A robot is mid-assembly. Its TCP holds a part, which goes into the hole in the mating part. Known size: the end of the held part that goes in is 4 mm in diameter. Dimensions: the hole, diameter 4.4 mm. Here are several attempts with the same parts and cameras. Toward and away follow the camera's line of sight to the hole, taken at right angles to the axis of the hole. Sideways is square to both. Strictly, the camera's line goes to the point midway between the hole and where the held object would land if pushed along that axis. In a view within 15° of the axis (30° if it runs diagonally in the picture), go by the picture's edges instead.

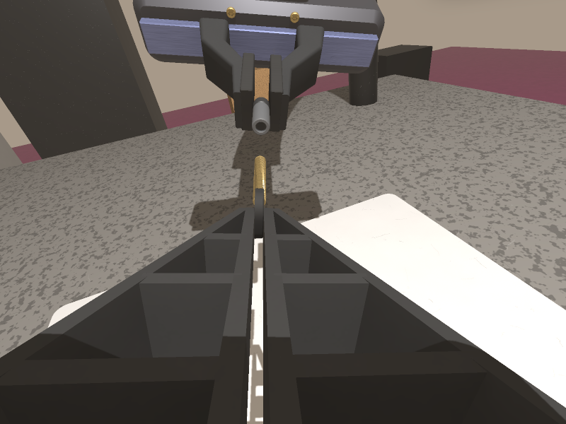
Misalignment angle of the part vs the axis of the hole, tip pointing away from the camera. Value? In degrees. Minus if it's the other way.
0
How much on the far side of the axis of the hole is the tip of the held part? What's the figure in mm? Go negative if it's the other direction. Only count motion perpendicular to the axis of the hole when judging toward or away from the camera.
0.0
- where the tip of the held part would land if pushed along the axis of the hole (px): x=260, y=127

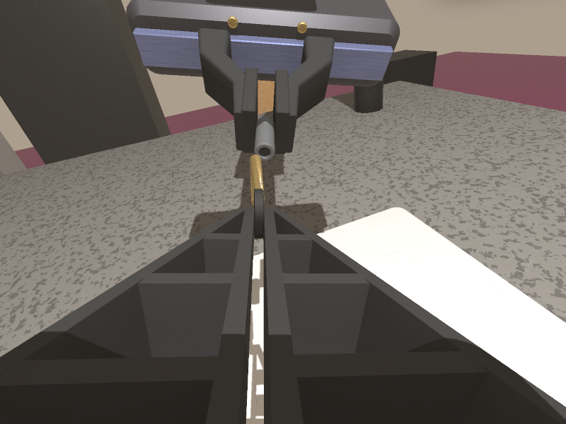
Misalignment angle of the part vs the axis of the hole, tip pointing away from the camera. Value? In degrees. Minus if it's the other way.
-1
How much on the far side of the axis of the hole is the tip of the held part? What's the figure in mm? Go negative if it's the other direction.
-0.8
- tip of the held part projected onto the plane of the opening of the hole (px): x=256, y=150

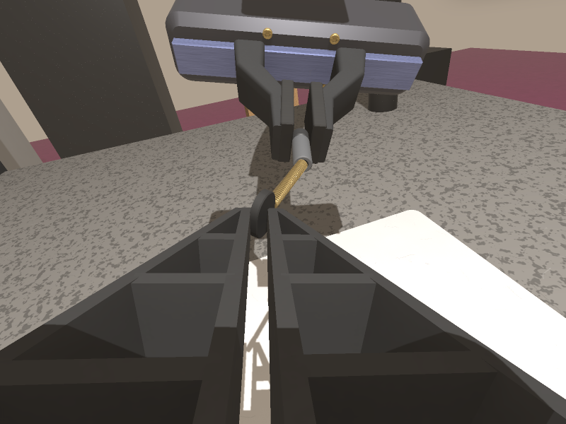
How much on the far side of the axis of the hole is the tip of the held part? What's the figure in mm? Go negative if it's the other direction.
-7.2
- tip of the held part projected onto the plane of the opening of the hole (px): x=300, y=148

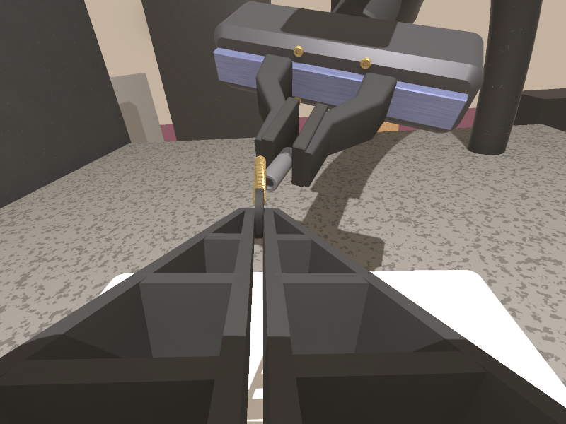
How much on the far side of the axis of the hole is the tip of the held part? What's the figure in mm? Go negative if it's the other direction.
-6.6
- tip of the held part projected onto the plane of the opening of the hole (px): x=261, y=159

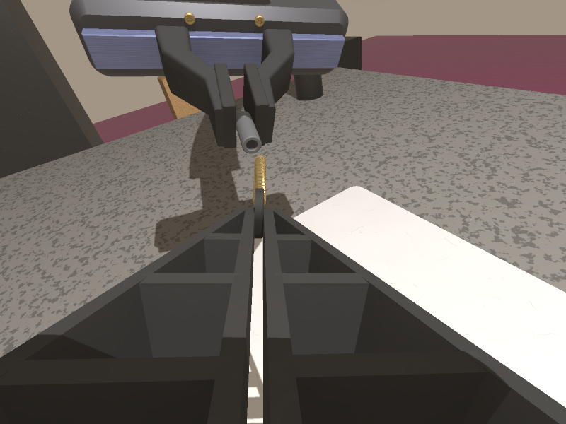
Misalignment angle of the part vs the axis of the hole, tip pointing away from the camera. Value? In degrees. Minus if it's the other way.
4
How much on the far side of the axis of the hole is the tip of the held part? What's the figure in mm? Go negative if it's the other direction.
-0.4
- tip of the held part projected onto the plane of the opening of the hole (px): x=254, y=143
